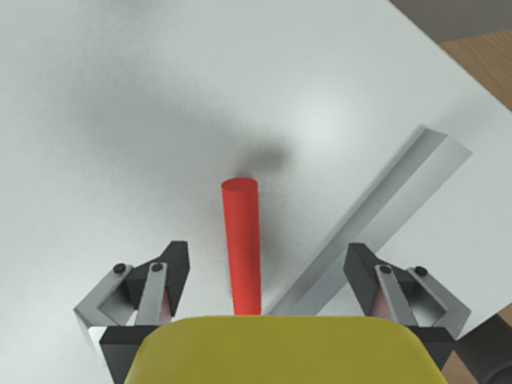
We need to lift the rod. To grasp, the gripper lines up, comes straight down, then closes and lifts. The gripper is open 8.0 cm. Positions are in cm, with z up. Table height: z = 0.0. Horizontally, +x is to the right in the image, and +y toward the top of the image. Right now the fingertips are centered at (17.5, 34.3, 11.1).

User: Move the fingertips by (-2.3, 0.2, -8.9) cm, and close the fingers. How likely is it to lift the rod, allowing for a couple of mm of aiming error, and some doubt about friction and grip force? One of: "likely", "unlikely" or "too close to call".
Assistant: too close to call

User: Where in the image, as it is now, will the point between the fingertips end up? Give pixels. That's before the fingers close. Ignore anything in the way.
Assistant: (234, 184)

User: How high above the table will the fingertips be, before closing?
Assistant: 2.2 cm
